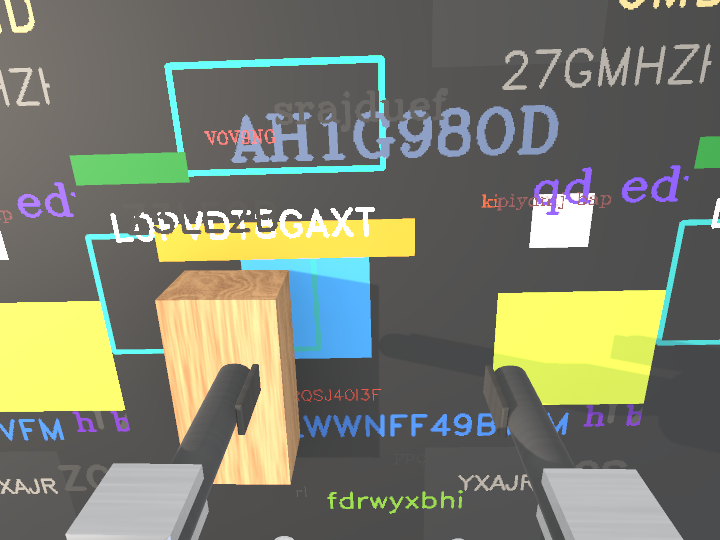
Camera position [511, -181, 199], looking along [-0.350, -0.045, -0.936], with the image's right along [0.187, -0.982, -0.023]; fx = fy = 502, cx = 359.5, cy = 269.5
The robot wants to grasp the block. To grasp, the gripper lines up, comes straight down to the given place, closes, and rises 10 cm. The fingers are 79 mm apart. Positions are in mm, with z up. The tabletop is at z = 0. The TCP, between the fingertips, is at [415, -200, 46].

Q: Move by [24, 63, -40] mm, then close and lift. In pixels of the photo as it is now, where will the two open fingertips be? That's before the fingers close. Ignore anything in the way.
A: [134, 246] and [328, 246]

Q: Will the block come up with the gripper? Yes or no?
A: No

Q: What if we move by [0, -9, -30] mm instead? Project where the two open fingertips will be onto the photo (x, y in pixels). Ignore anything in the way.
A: [297, 340] and [491, 342]

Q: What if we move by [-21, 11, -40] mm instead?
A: [247, 362] and [426, 363]

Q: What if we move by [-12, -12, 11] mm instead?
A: [283, 430] and [515, 432]

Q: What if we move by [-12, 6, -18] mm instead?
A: [250, 375] and [450, 377]

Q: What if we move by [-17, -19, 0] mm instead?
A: [305, 425] and [521, 427]

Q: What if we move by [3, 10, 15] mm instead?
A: [220, 390] and [465, 392]
